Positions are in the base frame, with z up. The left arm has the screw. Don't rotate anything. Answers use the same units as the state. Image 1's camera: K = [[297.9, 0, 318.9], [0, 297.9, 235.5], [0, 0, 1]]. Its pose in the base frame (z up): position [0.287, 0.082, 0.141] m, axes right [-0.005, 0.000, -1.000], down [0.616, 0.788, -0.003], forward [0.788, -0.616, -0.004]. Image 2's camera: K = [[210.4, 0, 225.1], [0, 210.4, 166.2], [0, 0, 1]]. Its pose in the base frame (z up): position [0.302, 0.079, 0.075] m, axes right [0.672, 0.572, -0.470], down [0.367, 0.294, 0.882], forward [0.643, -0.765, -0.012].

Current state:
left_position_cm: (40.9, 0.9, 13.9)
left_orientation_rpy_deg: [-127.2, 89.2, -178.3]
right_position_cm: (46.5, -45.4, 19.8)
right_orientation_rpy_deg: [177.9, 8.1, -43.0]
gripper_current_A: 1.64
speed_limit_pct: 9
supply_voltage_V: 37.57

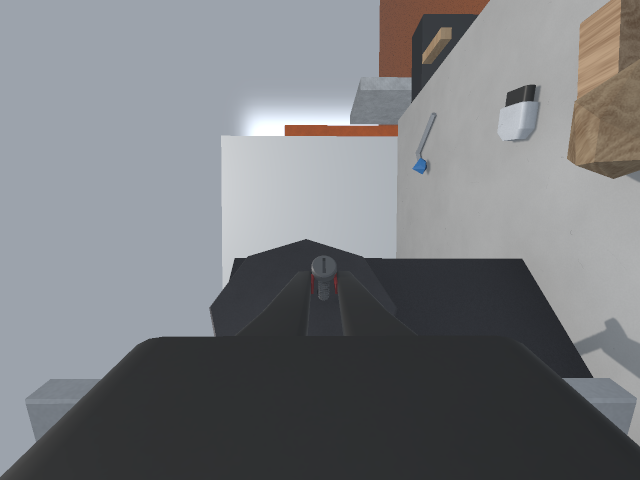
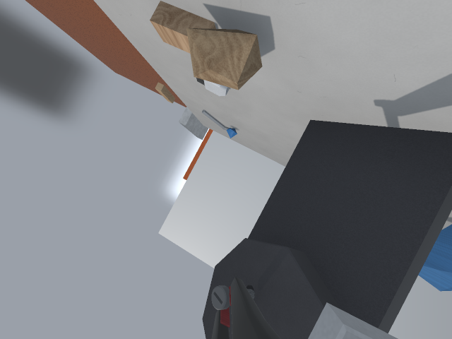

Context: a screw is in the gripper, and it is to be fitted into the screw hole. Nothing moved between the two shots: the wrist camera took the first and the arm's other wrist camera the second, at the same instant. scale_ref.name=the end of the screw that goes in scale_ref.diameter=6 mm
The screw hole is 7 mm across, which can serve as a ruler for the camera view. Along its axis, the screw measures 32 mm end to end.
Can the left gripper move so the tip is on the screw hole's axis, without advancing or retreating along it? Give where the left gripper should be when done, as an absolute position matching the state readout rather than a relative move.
(40.9, 0.6, 13.9)
